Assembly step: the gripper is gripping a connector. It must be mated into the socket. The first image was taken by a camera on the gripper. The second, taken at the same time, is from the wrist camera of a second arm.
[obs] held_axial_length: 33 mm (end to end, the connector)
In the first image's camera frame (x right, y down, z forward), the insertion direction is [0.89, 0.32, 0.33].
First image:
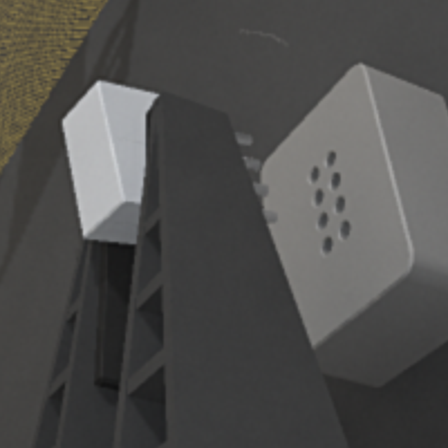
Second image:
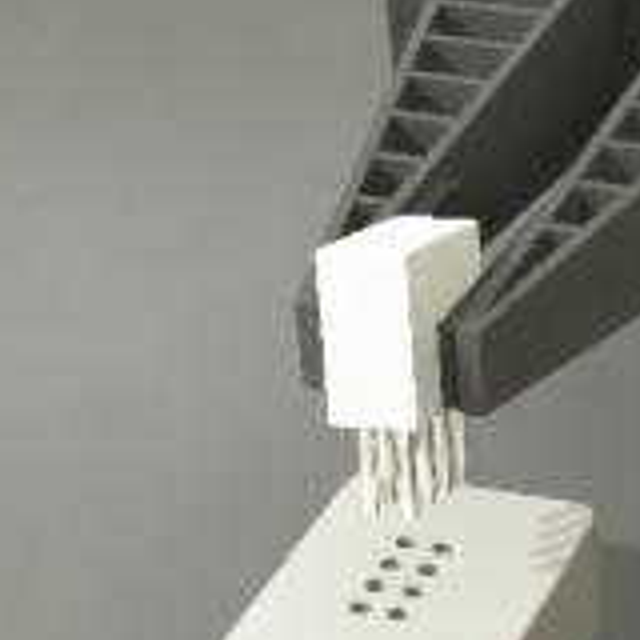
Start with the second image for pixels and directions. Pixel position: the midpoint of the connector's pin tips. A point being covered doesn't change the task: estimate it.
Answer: x=417, y=497
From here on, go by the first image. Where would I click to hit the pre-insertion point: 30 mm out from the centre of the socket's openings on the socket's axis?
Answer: x=175, y=151
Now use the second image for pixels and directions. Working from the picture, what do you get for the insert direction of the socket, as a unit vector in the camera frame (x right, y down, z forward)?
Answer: [-0.02, 0.85, 0.52]
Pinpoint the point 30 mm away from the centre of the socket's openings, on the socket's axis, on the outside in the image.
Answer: x=386, y=370
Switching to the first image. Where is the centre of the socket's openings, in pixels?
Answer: x=328, y=201
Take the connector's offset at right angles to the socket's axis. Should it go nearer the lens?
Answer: Yes
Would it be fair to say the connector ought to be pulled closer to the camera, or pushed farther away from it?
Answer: pulled
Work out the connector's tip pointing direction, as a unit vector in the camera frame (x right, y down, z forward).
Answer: [0.80, 0.20, 0.56]
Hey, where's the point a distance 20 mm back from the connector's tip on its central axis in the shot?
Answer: x=158, y=169
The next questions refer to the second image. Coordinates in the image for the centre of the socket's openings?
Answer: x=403, y=576
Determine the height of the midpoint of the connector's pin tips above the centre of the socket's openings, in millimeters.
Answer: 13.3
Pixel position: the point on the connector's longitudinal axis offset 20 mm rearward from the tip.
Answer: x=406, y=339
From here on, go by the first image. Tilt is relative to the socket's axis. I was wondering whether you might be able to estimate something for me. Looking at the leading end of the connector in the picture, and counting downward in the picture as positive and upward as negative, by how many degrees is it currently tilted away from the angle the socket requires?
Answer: -6.1°
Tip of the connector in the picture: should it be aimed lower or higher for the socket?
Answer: lower
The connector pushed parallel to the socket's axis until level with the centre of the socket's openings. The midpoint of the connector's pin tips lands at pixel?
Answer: x=315, y=206
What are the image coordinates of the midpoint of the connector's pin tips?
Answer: x=251, y=185
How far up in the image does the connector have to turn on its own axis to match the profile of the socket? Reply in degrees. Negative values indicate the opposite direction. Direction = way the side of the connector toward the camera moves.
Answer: 1.8
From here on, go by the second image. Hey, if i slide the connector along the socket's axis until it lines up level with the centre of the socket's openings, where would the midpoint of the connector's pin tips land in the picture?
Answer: x=424, y=585
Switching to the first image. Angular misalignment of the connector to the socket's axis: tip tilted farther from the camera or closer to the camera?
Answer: Farther
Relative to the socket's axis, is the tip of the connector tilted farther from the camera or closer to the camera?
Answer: Farther
